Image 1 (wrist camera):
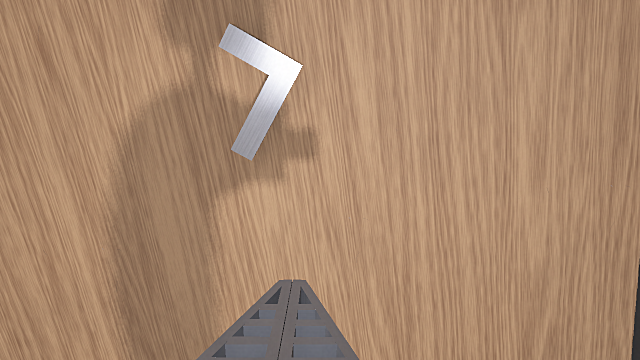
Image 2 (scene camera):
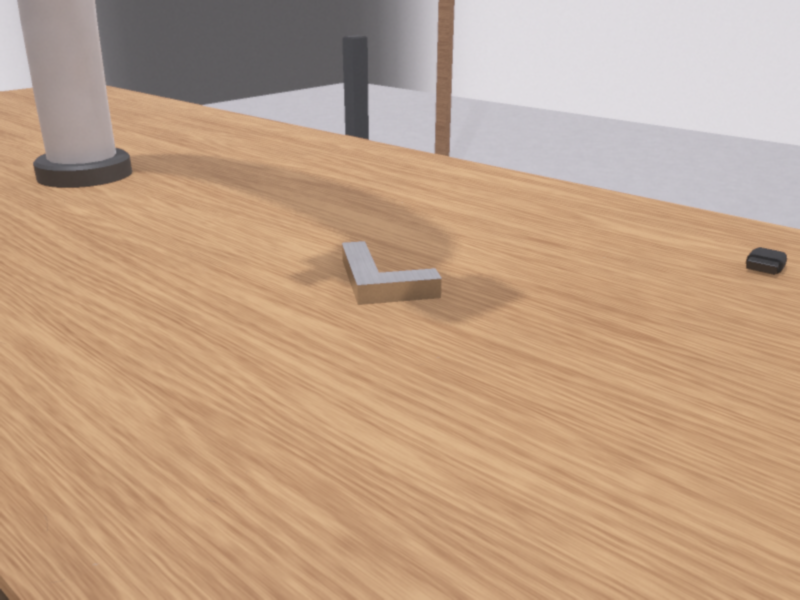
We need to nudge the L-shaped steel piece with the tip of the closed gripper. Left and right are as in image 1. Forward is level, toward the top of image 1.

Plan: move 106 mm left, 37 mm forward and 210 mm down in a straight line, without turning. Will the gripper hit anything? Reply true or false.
true
